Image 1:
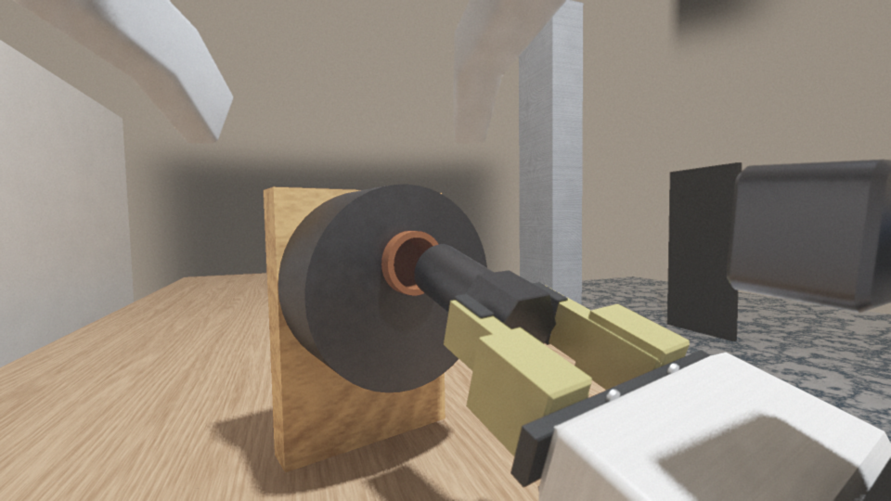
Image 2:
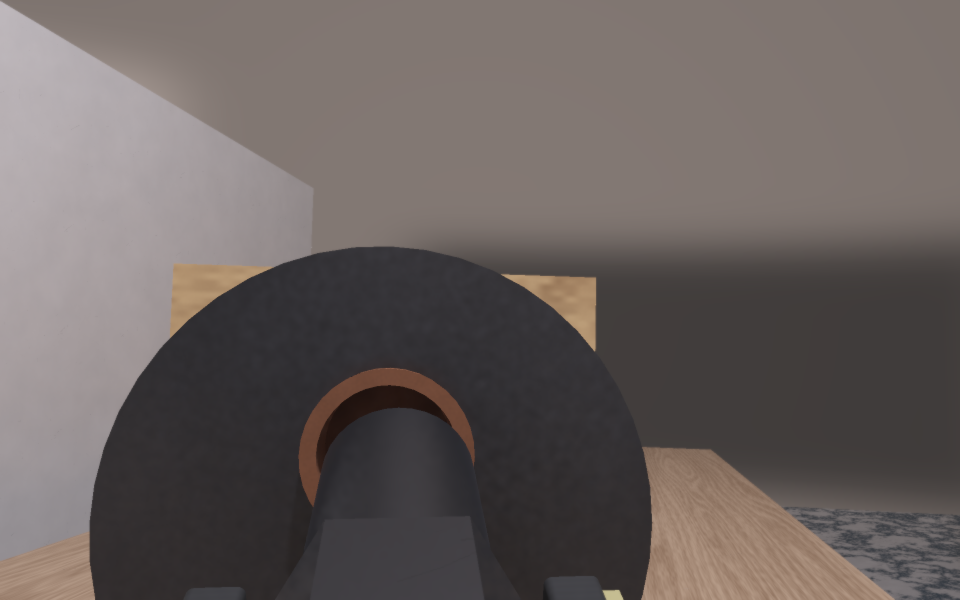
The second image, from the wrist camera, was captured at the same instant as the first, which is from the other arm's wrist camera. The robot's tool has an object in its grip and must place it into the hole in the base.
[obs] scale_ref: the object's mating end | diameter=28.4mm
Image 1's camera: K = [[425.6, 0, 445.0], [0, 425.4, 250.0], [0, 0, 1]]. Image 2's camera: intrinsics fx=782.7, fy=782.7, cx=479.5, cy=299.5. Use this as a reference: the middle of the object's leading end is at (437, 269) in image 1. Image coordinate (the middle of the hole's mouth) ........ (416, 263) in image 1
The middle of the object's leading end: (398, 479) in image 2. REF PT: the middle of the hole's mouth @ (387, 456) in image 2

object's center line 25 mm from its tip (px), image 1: (464, 288)
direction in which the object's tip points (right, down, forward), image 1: [-0.55, -0.34, 0.76]
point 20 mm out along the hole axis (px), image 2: (386, 470)
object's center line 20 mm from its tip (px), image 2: (397, 536)
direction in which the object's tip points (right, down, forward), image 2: [-0.10, -0.24, 0.97]
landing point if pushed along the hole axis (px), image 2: (397, 466)
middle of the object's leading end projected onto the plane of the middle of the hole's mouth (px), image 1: (420, 266)

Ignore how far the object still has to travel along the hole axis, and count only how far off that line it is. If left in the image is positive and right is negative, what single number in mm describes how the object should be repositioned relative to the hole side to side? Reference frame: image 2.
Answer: +2.1 mm

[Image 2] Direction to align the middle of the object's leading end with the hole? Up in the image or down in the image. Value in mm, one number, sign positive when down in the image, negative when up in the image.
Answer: -2.1

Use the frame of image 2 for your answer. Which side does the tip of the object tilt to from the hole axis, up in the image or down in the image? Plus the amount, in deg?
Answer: 18 deg up
